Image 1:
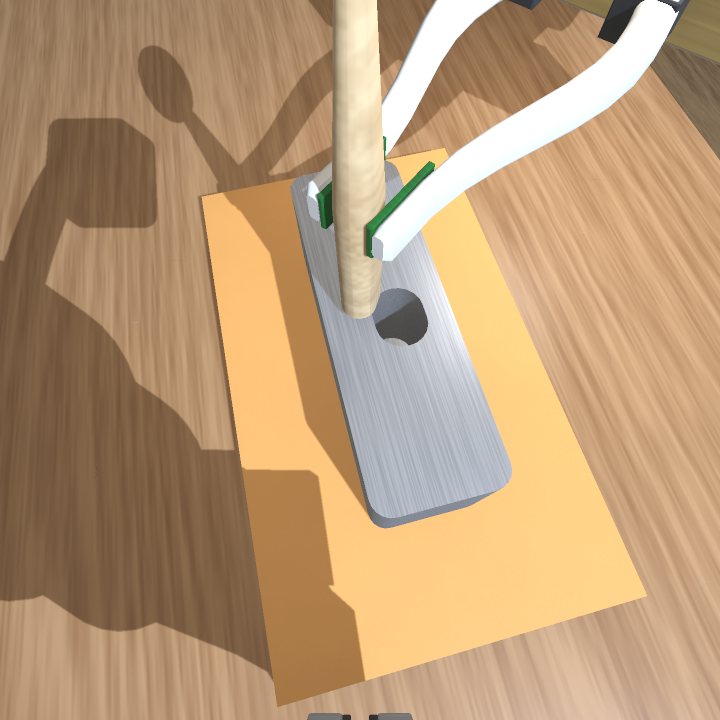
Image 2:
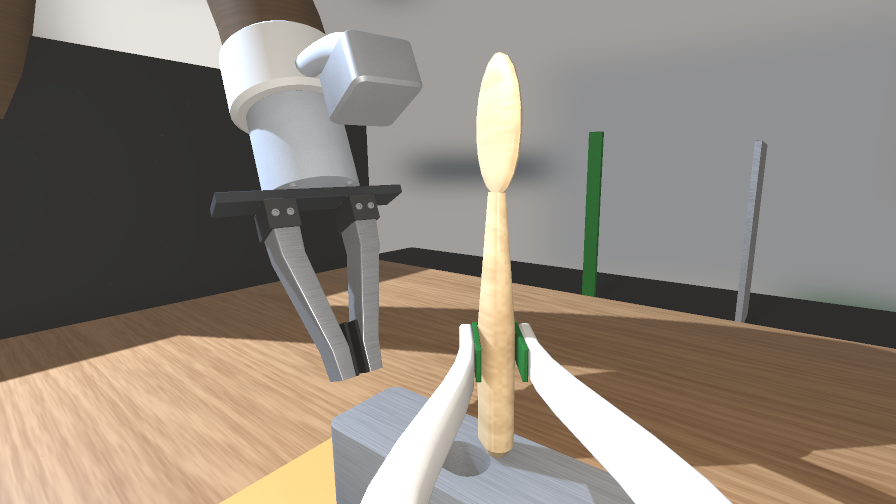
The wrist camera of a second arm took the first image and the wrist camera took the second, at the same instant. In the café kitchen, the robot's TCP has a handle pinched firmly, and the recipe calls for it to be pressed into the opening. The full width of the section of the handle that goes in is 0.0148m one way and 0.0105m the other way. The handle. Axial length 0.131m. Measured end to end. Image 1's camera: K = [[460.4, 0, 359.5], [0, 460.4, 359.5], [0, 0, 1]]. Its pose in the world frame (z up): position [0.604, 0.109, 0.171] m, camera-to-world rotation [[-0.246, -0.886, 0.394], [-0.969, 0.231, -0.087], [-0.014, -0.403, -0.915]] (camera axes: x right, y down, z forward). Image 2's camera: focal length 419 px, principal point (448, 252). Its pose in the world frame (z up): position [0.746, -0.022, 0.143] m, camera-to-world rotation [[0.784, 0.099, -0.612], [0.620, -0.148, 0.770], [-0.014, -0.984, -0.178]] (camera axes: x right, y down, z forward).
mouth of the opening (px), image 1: (399, 316)
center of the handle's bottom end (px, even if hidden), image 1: (361, 304)
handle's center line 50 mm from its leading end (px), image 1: (358, 181)
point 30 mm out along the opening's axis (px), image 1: (407, 256)
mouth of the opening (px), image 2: (462, 457)
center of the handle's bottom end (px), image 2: (495, 449)
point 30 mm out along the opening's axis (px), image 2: (461, 376)
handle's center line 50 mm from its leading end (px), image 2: (496, 314)
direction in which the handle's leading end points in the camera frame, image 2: [0.01, 0.98, 0.18]
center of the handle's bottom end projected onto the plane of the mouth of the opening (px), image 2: (495, 450)
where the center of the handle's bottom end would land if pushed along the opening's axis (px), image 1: (361, 304)
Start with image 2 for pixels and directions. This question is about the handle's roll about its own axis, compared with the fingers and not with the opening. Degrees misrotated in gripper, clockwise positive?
-22°
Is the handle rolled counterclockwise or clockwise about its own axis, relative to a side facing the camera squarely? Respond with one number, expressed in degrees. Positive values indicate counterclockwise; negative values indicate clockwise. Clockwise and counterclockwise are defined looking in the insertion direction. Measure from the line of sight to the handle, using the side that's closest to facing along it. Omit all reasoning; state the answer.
28
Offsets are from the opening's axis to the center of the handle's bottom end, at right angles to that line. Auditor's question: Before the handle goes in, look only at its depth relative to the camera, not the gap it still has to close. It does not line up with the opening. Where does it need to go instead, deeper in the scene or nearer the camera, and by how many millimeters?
Nearer the camera, 5 mm
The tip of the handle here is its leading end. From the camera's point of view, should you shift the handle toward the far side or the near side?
The near side
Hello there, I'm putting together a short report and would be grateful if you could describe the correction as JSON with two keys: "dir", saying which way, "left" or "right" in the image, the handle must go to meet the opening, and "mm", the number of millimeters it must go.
{"dir": "left", "mm": 12}
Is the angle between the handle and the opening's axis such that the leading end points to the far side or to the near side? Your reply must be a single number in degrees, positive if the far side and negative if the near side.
0
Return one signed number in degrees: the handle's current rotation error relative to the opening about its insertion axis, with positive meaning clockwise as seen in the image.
31
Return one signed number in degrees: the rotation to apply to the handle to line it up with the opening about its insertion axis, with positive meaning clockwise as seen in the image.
-31
